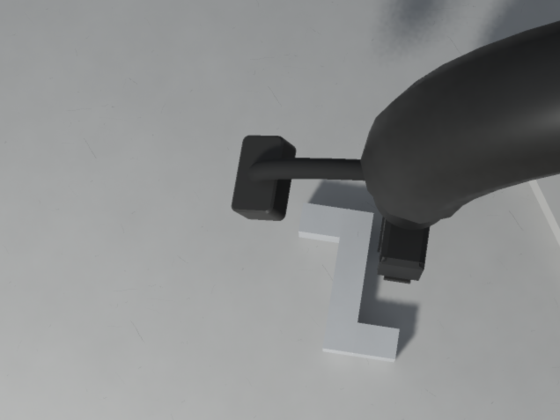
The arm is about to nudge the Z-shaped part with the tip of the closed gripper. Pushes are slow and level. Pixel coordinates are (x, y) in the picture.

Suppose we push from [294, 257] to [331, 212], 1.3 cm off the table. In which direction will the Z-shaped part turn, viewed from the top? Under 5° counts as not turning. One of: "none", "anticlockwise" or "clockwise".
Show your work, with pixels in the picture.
In the picture, it goes mostly up.
The center of mass is at [348, 282].
The push's line passes left of the center of mass.
Pushing up, left of the center of mass, turns it clockwise.
Answer: clockwise
